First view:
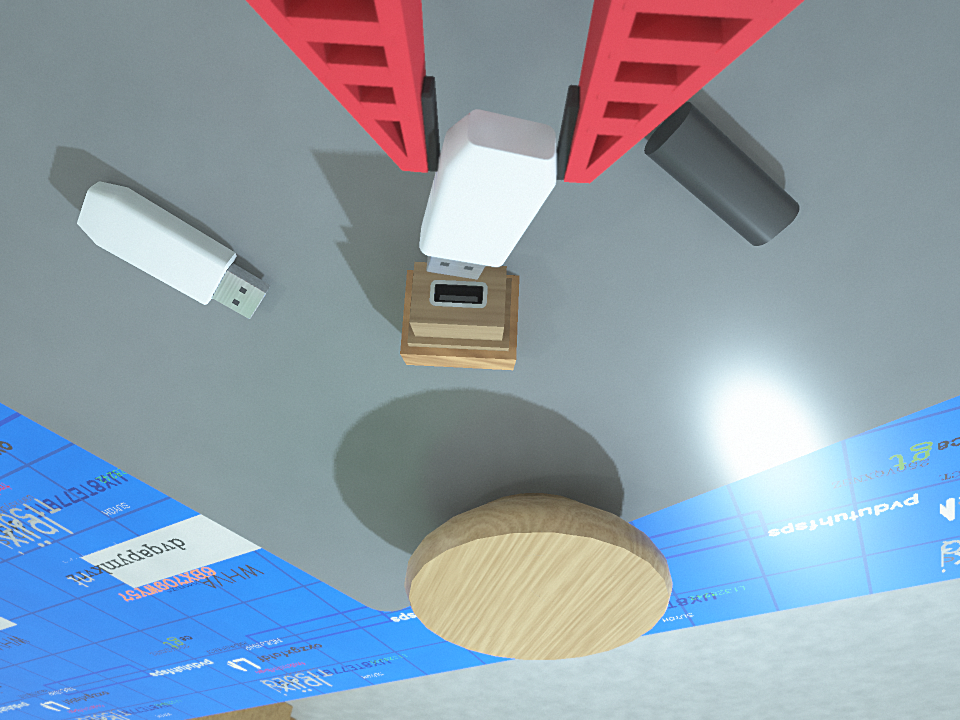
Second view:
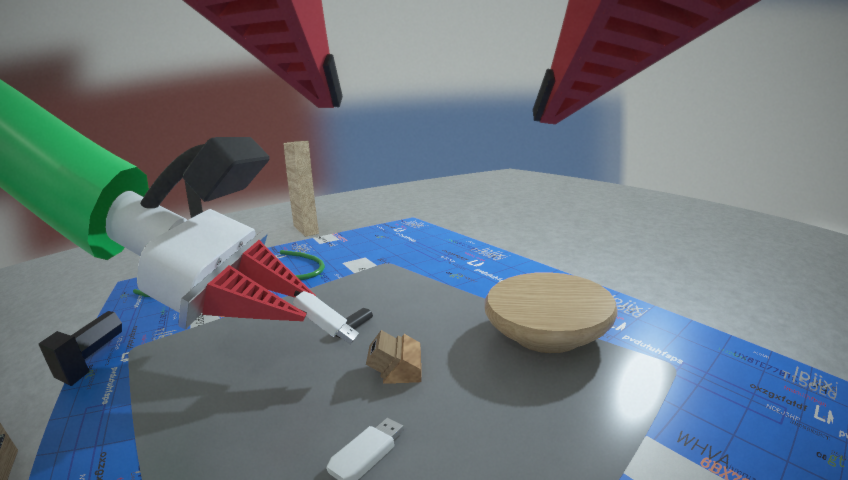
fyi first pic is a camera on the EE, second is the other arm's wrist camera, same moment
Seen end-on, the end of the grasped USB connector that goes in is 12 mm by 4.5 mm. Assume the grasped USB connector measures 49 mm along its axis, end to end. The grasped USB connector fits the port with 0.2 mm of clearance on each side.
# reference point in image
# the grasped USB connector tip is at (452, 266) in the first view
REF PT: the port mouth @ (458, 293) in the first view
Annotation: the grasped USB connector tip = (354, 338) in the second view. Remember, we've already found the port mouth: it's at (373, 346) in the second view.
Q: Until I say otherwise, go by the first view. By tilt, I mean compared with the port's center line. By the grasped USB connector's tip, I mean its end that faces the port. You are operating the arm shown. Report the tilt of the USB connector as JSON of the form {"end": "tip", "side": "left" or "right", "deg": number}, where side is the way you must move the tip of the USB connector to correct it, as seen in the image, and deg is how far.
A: {"end": "tip", "side": "right", "deg": 13}

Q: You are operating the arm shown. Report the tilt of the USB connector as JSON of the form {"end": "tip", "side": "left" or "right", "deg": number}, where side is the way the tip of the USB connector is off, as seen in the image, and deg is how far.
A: {"end": "tip", "side": "left", "deg": 13}

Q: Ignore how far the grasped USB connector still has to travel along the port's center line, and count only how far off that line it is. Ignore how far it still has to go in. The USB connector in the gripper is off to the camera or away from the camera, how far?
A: Away from the camera, 2 mm.

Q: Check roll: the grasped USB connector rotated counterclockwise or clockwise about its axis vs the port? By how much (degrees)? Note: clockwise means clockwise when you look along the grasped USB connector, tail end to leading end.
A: 2 degrees clockwise
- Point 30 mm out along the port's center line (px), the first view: (453, 242)
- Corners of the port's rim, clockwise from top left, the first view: (435, 283), (483, 286), (482, 304), (433, 301)
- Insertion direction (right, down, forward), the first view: [0.00, 0.21, 0.98]
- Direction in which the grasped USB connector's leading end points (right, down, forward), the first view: [-0.22, 0.21, 0.95]
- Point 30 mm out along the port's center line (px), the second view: (335, 324)
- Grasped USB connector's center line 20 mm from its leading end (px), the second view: (331, 321)
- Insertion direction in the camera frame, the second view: [0.82, 0.54, 0.18]
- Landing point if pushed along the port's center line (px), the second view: (372, 348)
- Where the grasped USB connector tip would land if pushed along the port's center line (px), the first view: (455, 288)
